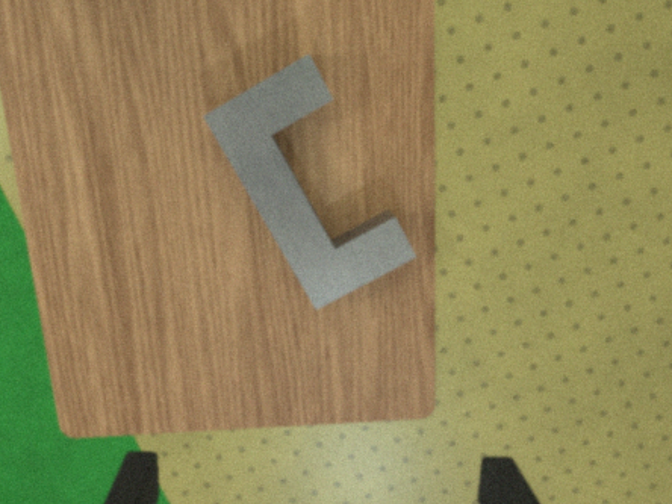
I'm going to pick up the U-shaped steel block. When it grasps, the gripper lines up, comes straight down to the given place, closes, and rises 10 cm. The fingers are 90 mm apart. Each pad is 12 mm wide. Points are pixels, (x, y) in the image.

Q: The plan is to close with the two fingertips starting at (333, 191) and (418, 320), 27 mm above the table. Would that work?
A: No
